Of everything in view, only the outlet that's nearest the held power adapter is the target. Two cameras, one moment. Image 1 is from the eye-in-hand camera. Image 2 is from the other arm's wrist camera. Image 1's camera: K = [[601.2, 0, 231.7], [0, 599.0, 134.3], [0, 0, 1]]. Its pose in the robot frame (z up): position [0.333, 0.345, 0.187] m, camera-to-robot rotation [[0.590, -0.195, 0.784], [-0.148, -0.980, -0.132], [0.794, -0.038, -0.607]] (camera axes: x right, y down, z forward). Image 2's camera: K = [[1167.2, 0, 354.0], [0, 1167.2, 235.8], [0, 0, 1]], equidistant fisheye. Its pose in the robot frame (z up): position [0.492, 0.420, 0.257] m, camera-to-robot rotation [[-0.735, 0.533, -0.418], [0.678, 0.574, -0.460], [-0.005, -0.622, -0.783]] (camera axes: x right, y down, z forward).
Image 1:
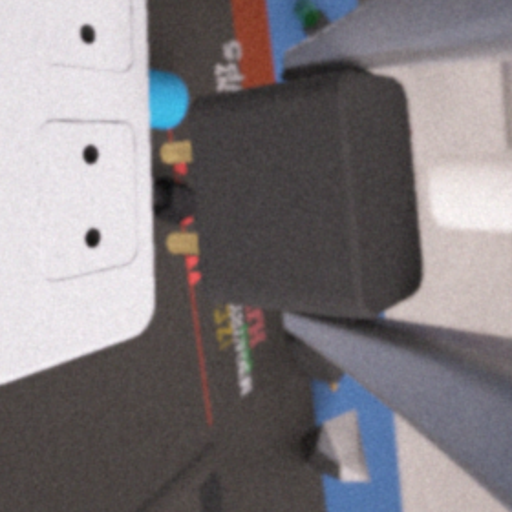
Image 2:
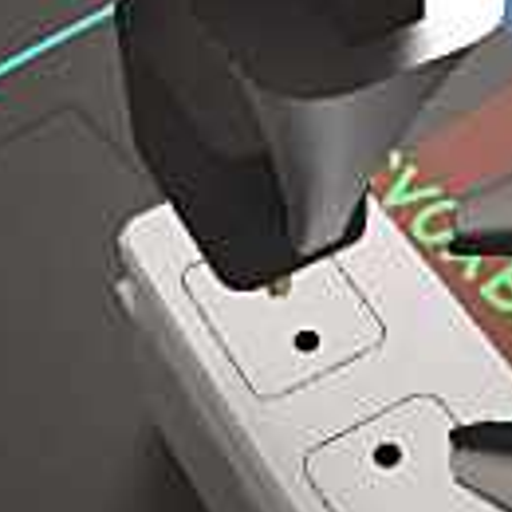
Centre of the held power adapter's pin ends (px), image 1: x=169, y=197
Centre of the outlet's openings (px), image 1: x=91, y=196
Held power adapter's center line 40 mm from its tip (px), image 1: x=336, y=190
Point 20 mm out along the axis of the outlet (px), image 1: x=154, y=198
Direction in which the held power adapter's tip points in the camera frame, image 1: [-0.78, 0.10, 0.61]
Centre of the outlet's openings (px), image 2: x=281, y=304
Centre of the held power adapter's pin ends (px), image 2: x=251, y=249
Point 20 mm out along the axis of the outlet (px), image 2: x=274, y=238
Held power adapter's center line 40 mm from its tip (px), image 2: x=241, y=90
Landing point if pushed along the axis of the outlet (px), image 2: x=259, y=314
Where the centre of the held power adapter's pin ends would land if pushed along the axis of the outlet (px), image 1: x=107, y=195
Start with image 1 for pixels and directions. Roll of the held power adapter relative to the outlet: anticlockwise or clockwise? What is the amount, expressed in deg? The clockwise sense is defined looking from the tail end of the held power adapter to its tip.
0 deg
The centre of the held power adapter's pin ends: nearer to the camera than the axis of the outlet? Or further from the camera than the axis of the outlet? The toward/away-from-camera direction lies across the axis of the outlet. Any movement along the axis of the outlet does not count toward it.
Further
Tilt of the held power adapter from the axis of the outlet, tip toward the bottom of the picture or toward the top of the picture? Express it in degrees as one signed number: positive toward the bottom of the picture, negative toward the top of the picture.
3
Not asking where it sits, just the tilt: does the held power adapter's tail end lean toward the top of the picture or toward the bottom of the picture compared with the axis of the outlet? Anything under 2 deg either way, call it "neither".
Up
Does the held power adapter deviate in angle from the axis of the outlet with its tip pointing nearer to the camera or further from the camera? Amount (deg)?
Further, 1 deg
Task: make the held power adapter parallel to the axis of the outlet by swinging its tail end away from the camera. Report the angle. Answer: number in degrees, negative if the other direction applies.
1
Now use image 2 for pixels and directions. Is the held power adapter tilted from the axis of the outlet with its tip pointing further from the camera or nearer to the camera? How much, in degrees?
Further, 3 deg
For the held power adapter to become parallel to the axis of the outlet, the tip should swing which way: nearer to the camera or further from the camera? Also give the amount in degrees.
Nearer, 3 deg
